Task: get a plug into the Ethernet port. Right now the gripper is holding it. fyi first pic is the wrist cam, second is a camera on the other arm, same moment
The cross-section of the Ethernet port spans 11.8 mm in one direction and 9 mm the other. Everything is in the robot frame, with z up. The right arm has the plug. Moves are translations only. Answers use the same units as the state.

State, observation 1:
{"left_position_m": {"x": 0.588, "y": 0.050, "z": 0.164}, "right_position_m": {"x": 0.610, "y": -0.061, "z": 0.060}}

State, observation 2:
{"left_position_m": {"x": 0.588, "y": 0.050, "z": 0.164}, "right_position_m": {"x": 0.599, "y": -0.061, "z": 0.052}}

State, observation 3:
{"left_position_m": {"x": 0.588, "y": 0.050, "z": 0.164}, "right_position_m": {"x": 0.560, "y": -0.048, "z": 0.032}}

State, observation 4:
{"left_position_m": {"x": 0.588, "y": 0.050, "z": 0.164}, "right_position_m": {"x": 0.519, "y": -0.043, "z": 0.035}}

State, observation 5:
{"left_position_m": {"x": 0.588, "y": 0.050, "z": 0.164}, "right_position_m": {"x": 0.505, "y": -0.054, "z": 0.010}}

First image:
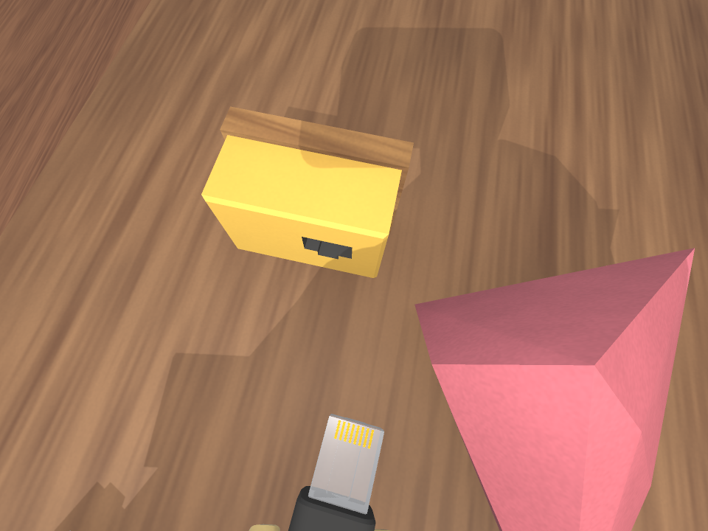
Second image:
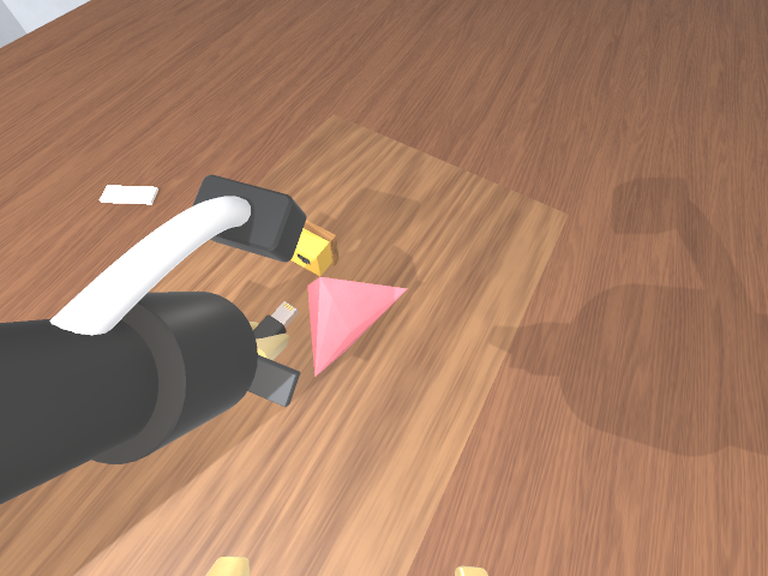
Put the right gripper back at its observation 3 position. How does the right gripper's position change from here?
{"x": 0.055, "y": 0.006, "z": 0.022}

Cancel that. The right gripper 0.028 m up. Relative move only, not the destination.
{"x": 0.000, "y": 0.000, "z": 0.028}
